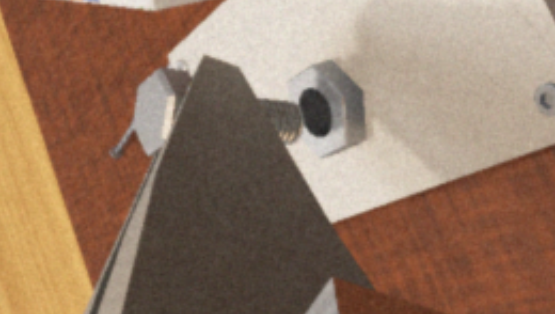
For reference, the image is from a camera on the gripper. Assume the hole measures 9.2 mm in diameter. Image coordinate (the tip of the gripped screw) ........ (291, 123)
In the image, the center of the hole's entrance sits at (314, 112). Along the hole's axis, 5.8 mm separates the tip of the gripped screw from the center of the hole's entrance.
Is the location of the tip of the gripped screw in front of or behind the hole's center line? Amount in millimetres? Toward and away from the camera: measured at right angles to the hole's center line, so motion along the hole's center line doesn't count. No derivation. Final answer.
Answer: in front, 0.4 mm
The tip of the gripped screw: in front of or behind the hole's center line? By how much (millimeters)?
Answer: in front, 0.4 mm
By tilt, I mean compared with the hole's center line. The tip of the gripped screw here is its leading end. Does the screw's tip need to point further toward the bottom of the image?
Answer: No
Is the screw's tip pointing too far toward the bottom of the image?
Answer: Yes
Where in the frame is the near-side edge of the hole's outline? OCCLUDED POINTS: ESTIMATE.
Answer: (330, 108)
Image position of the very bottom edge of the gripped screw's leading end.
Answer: (292, 145)
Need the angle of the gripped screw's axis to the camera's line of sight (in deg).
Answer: 54°
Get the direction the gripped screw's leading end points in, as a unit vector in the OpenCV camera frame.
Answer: [0.89, 0.11, 0.44]
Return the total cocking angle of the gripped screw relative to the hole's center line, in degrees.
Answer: 18°
